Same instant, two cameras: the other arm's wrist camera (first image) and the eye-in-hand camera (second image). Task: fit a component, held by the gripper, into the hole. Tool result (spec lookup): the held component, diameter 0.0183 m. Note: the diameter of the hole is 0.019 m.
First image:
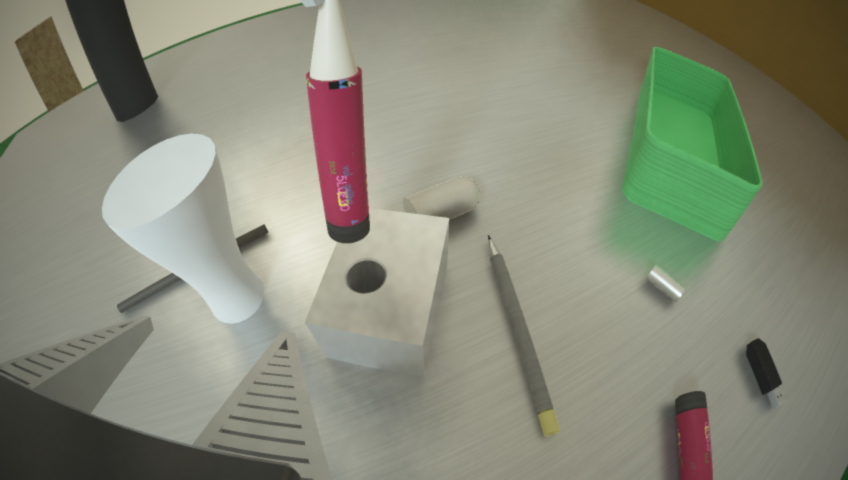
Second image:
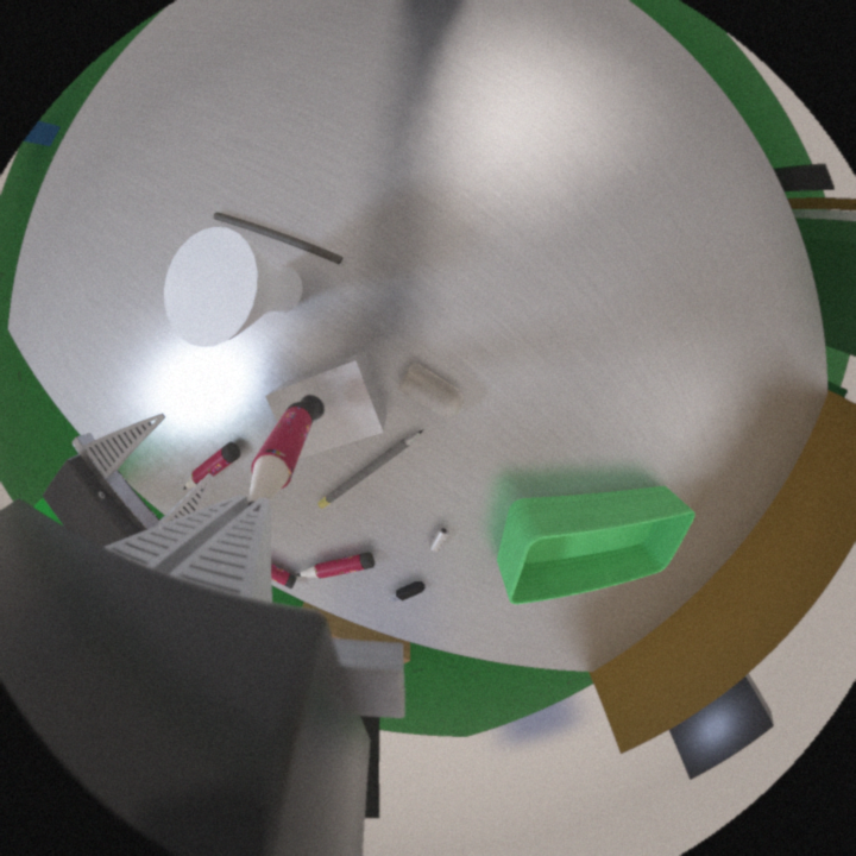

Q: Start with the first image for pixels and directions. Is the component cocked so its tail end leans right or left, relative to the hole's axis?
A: Right

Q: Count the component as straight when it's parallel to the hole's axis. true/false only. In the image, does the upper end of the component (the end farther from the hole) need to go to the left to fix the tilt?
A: true

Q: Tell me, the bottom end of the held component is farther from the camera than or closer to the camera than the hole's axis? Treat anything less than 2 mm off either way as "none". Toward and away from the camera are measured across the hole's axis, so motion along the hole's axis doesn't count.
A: Farther

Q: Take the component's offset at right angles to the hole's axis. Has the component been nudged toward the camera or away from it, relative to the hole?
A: Away from it

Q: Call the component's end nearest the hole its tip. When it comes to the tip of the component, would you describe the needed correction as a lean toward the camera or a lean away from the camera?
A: Away
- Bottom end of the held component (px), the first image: (349, 230)
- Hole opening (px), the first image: (365, 275)
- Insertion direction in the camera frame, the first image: [0.02, 0.63, 0.77]
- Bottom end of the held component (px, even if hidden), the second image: (299, 415)
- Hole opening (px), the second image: (311, 408)
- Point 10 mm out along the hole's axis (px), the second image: (306, 413)
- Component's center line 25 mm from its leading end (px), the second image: (291, 431)
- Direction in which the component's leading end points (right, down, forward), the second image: [-0.20, -0.38, 0.91]
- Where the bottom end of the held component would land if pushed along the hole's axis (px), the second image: (312, 401)
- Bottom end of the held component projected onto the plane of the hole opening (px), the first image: (359, 268)

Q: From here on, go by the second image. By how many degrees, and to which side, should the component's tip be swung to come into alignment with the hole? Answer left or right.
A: 8 degrees, right

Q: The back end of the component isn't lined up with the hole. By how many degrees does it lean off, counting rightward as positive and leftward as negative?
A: +8°
